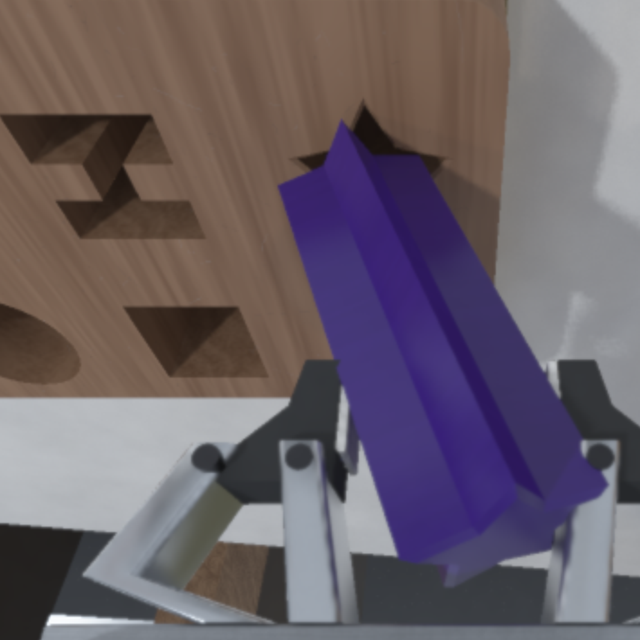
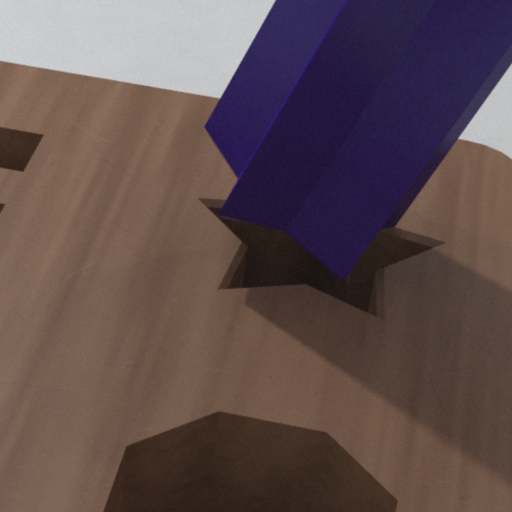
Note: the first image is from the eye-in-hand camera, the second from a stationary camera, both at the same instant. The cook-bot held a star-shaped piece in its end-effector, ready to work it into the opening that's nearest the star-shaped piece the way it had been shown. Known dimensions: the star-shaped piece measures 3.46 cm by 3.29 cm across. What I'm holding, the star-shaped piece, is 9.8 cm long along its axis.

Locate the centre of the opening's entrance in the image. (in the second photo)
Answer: (315, 242)

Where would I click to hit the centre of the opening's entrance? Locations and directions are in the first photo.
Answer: (374, 182)

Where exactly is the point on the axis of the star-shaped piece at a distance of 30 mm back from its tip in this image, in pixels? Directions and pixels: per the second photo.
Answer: (388, 50)

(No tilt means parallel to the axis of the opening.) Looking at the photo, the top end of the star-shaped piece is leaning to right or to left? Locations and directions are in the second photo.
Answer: right

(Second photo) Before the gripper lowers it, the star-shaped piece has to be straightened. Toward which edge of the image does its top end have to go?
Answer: Left

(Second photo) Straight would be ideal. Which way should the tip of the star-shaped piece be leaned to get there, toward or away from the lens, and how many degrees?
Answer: Toward the lens, 2°

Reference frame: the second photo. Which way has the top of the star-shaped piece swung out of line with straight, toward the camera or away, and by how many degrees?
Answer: Toward the camera, 2°

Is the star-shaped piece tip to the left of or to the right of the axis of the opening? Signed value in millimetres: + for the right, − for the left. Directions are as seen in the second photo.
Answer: -4.7

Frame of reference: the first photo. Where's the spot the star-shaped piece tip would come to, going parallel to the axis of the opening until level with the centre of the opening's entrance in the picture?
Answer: (354, 175)

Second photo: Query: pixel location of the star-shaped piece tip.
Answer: (291, 201)

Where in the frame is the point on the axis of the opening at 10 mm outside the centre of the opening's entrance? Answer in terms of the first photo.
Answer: (370, 206)

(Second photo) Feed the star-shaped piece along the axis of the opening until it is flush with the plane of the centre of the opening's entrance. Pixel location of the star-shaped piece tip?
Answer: (287, 229)

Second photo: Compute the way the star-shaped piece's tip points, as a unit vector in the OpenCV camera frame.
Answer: [-0.41, 0.65, 0.64]

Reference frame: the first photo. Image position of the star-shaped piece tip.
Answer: (352, 187)

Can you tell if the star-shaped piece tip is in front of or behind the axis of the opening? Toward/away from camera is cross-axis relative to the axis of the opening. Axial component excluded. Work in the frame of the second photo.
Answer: behind

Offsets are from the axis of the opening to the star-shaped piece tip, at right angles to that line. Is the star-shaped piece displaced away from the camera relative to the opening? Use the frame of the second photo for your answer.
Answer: Yes

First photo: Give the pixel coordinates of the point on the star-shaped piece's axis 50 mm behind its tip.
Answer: (414, 329)
